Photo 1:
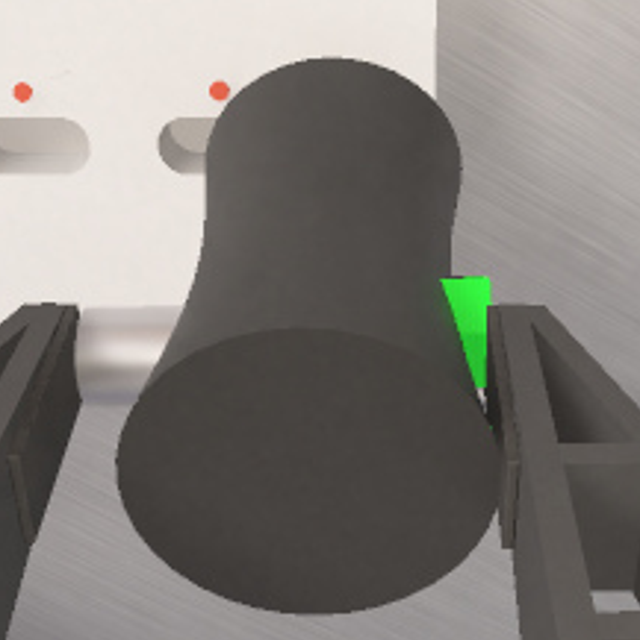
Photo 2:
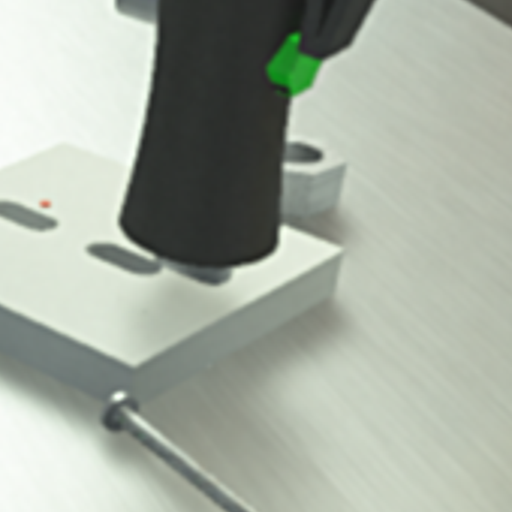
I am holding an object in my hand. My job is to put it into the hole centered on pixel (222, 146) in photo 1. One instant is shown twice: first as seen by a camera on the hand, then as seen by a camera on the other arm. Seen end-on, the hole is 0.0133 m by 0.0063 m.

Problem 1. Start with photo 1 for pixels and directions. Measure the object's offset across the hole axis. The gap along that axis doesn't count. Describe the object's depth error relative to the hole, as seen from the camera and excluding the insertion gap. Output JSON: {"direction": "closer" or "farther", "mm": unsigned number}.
{"direction": "closer", "mm": 4.5}
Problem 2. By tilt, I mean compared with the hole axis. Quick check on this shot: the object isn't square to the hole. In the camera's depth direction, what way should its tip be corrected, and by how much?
Away from the camera, 2°
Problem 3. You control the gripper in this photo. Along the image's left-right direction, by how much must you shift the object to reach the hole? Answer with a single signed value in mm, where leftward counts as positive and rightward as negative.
+10.8 mm
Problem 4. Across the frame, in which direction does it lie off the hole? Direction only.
right
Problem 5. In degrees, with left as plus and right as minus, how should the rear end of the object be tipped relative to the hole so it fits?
+2°
